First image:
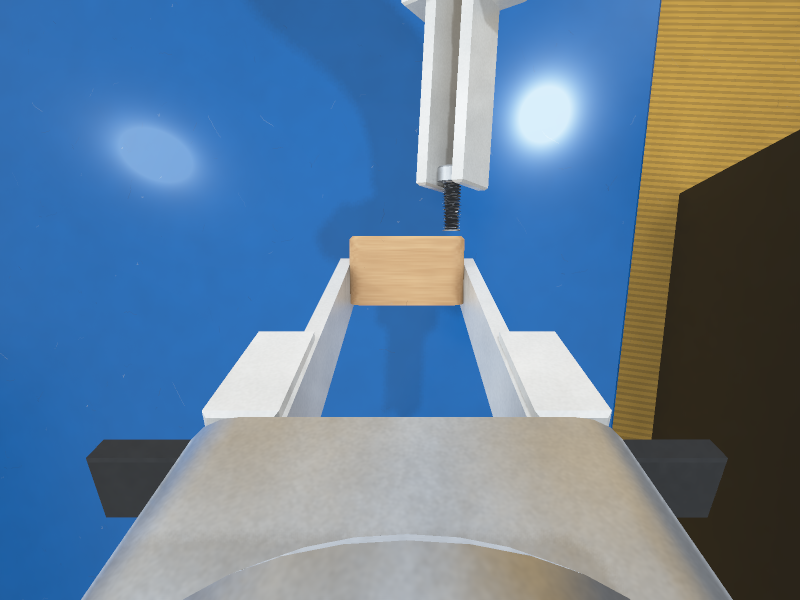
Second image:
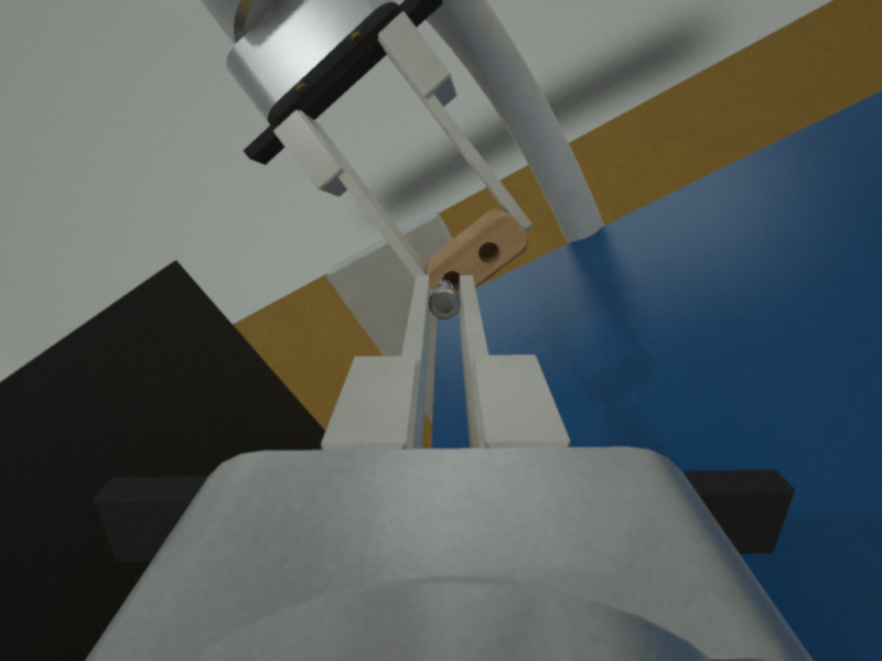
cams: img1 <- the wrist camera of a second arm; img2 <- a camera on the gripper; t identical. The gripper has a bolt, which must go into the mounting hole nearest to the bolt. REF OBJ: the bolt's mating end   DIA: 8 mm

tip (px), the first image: [451, 231]
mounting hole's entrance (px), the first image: [440, 235]
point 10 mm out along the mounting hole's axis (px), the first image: [441, 212]
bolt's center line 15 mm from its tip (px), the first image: [451, 195]
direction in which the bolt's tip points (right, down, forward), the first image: [0.00, 0.99, 0.13]
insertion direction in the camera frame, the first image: [0.00, 0.99, 0.13]
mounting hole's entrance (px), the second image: [452, 281]
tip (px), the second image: [444, 288]
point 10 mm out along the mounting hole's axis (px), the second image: [452, 286]
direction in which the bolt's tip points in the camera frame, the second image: [-0.01, -0.29, 0.96]
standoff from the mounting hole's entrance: 2.0 mm
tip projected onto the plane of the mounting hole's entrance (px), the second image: [444, 287]
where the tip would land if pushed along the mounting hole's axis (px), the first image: [451, 235]
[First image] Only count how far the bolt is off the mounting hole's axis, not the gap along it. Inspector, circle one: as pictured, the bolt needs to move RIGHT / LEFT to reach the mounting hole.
Left
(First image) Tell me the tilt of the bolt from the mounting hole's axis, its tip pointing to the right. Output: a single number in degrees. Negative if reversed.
0
